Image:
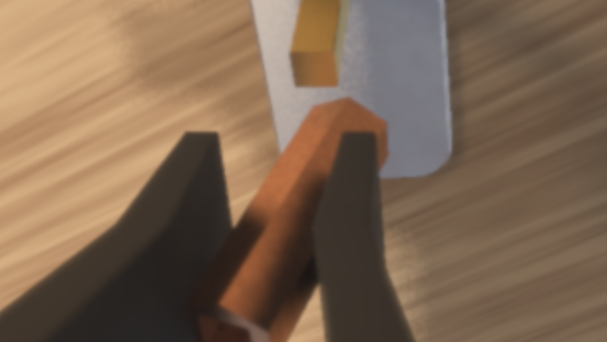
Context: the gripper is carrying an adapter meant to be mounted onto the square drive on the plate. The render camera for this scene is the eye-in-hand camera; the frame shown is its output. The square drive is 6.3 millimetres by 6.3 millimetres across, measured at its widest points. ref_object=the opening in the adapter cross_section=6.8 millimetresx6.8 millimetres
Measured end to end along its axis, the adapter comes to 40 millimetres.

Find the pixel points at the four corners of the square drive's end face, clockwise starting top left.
(288, 51), (334, 50), (339, 87), (294, 88)
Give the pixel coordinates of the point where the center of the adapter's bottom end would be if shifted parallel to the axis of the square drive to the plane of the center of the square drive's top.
(352, 121)
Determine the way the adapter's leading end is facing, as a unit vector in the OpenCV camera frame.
[0.28, -0.66, 0.70]
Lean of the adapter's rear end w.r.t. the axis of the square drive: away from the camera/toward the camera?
Away
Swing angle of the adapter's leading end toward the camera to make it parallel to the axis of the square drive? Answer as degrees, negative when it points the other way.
-5
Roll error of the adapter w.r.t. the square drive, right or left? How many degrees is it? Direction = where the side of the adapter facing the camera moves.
Right, 3°
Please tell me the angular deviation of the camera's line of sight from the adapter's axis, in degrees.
47°
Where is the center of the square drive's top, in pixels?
(314, 69)
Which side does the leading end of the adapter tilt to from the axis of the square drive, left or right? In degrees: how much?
Right, 17°
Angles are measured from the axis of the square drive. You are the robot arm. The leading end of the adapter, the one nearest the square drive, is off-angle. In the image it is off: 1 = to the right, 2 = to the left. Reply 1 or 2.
1
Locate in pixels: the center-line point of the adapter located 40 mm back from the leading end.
(228, 337)
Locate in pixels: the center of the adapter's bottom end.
(351, 129)
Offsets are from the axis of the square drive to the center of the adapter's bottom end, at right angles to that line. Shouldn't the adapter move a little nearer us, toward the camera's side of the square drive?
Yes
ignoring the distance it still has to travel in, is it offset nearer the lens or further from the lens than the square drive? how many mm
further from the lens, 8.4 mm
